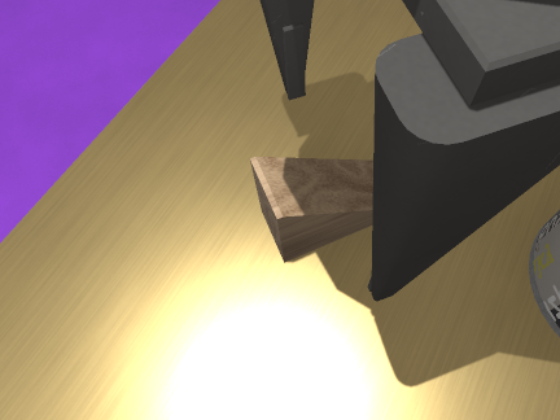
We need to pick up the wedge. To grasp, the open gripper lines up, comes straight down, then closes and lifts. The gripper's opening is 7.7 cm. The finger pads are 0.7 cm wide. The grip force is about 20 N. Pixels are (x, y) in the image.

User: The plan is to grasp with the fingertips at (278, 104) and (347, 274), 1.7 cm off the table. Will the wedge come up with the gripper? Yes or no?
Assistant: Yes
